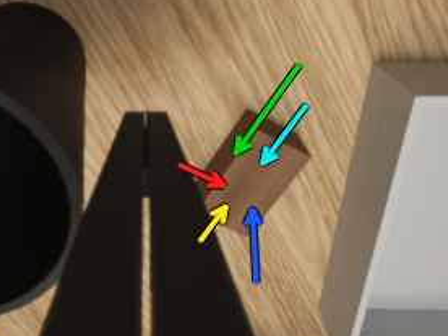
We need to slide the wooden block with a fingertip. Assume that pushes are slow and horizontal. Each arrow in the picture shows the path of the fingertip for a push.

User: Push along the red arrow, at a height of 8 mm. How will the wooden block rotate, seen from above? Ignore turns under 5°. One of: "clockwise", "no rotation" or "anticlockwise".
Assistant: anticlockwise
